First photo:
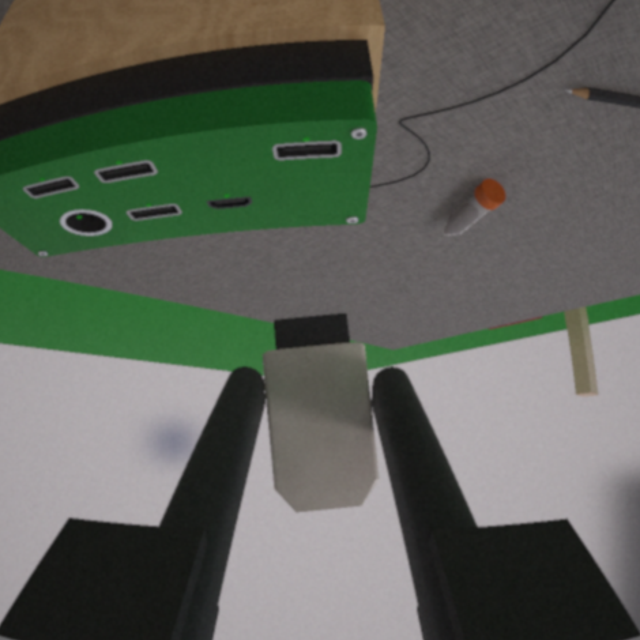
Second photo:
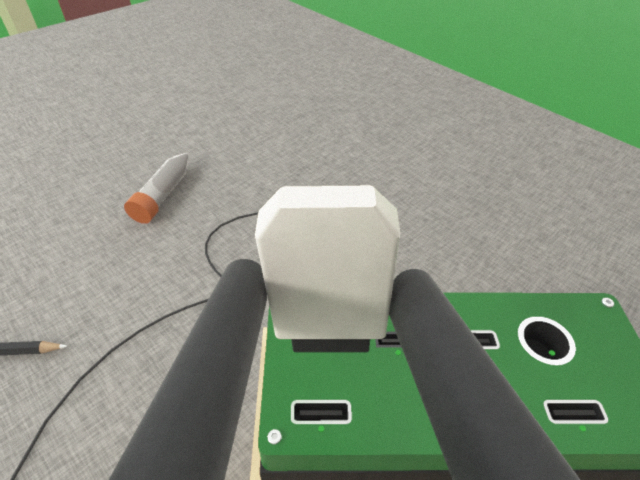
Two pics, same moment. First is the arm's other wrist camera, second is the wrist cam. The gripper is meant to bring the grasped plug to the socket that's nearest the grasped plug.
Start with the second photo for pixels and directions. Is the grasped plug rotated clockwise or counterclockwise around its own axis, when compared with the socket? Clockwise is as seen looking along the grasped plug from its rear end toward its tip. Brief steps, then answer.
Across its tip, its midline runs from [293, 342] to [368, 342]
Matched to the socket, that would run from [293, 343] to [368, 341]
So it's rolled about 2° clockwise
So: Clockwise
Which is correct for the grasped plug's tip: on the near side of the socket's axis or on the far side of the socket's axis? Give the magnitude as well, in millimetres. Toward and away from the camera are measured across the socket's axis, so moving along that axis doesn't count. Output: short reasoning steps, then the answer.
The second photo: tip at [330, 342], socket at [321, 411]
The first photo: tip at [310, 319], socket at [307, 150]
Let g be the gap along the axis, d the offset away from the second photo's camera, and s the offset to the right in the second photo
s ≈ 1.4 mm
In the second photo it looks 16.0 mm out along the axis: 0.38 g + 0.93 d - 0.01 s = 16.0
In the first photo it looks 41.9 mm out along the axis: 0.79 g + 0.61 d - 0.04 s = 41.9
Solving: g = 58.2 mm, d = -6.5 mm
So: 6.5 mm to the near side
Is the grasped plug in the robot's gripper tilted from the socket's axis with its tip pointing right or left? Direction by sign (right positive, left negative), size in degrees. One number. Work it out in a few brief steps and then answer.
Tip at [330, 342]
30 mm back along its center line: [328, 263]
If it were straight, that would be at [337, 262]
The difference has a component of 8.6 px left
At about 5.13 px/mm, that's 8.6 / 5.13 = 1.7 mm
Its rear end leans asin(1.7 / 30) = 3° that way, so its tip points right
So: 3
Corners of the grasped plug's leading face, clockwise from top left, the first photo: [273, 319], [347, 312], [345, 319], [275, 325]
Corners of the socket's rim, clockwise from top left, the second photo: [294, 403], [347, 403], [348, 420], [293, 420]
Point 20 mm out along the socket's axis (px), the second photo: [322, 386]
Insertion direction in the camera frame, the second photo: [-0.02, 0.68, 0.73]
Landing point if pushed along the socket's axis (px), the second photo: [323, 430]
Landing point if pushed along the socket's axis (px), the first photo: [303, 138]
